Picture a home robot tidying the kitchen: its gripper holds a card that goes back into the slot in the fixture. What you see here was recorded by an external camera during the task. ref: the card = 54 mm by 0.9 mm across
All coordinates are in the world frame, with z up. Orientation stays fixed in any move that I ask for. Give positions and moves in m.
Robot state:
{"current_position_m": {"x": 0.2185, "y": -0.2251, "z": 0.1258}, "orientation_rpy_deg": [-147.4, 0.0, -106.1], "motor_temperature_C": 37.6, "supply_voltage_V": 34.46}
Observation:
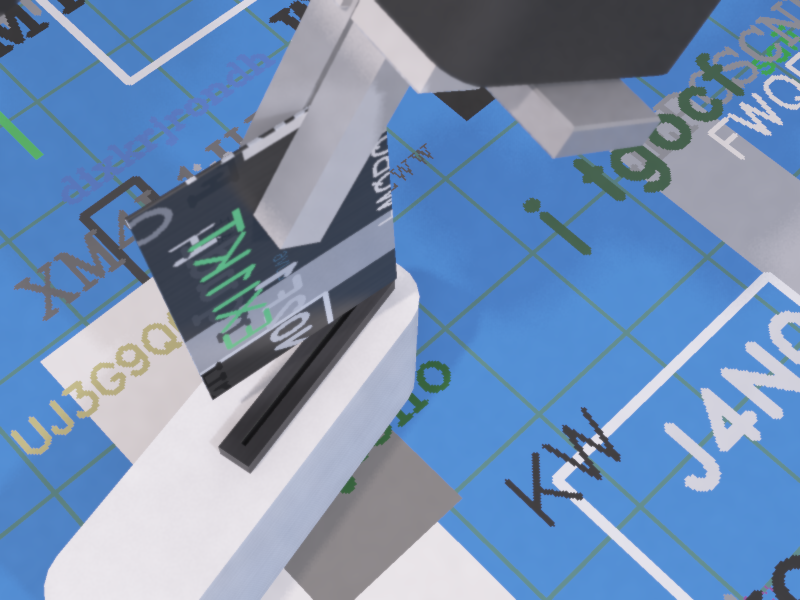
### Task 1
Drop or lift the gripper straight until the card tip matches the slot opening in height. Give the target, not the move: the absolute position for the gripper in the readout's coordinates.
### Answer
{"x": 0.2185, "y": -0.2251, "z": 0.1155}
